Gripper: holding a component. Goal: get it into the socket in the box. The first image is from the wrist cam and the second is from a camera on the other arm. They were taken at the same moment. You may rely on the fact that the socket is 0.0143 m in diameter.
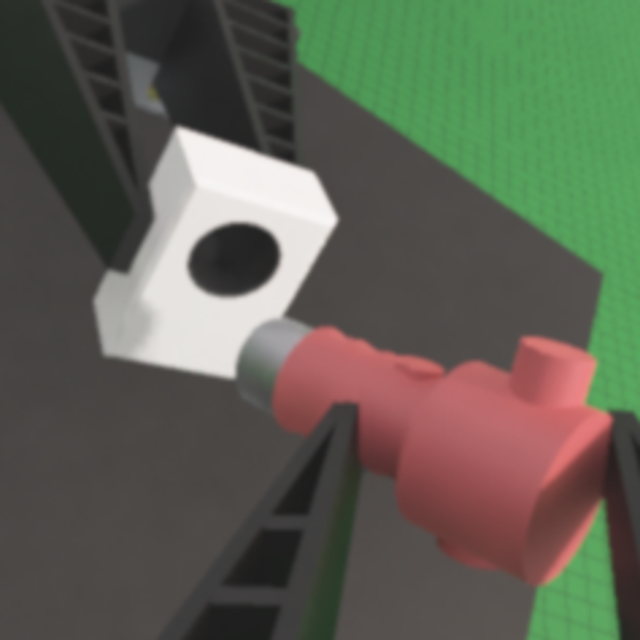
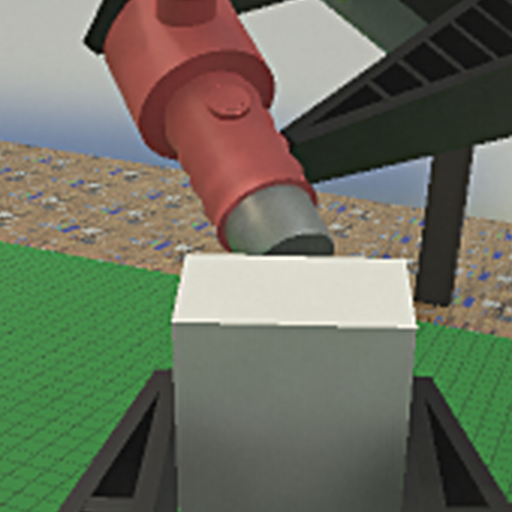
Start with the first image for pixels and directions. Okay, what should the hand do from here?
Swing the component's tail end 34.1° to the left, pivoting on its tip. Move the component 0.6 mm to the right and 1.9 mm nearer to the camera. Then slide it straight in.
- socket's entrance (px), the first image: (235, 260)
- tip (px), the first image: (266, 358)
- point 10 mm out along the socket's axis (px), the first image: (248, 297)
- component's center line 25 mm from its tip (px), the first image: (397, 419)
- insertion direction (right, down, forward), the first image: [-0.37, -0.61, 0.70]
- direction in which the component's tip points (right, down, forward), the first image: [-0.82, -0.31, 0.47]
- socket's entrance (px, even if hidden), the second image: (297, 340)
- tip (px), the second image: (292, 264)
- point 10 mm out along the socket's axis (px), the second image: (297, 298)
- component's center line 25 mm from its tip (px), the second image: (228, 144)
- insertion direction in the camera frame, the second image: [-0.02, 0.47, -0.88]
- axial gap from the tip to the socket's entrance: 22.6 mm
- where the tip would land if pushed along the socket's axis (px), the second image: (290, 352)
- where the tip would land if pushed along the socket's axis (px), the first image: (234, 270)
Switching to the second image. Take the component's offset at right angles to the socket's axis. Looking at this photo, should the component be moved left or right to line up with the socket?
It should be moved right.
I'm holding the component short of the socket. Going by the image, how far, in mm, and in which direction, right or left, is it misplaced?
0.8 mm, left
